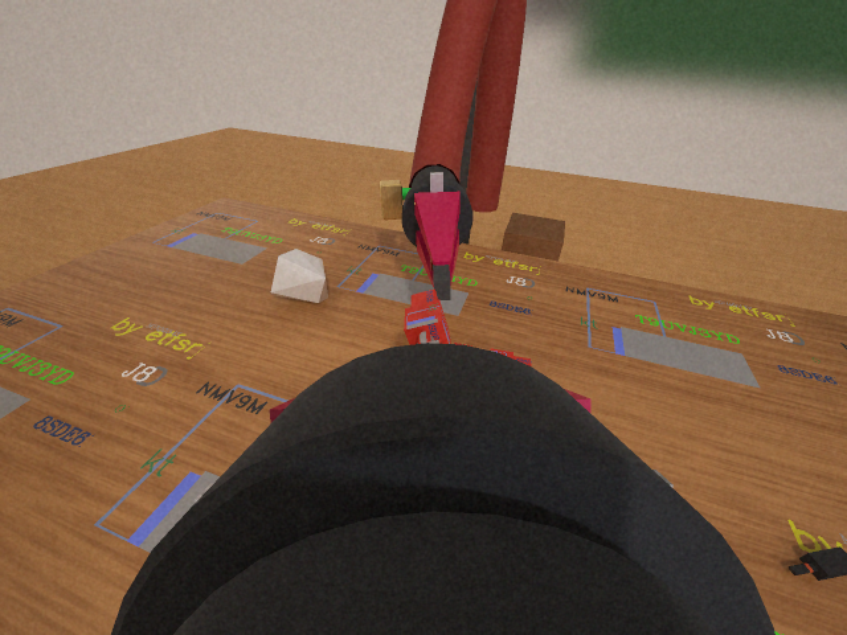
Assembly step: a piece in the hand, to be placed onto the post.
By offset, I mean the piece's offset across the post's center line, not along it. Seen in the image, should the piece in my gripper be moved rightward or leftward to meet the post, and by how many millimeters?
Rightward, 10 mm
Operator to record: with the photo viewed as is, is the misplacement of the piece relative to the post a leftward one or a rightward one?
Leftward
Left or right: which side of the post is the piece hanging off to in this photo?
left
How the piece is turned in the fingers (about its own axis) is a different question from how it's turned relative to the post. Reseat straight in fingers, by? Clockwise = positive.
+14°
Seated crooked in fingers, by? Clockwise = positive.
-14°
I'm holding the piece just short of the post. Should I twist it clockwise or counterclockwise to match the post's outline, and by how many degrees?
Clockwise, 14 degrees.
